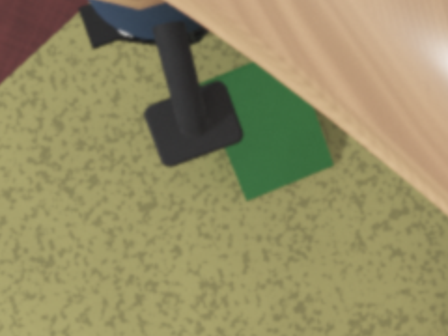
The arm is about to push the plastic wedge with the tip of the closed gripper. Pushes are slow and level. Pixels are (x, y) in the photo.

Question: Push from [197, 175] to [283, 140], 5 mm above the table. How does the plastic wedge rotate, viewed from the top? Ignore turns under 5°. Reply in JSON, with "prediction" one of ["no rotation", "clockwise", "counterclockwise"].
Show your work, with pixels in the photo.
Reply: In the photo, it goes mostly right.
The center of mass is at [262, 112].
The push's line passes below the center of mass.
Pushing right, below the center of mass, turns it counterclockwise.
Answer: {"prediction": "counterclockwise"}
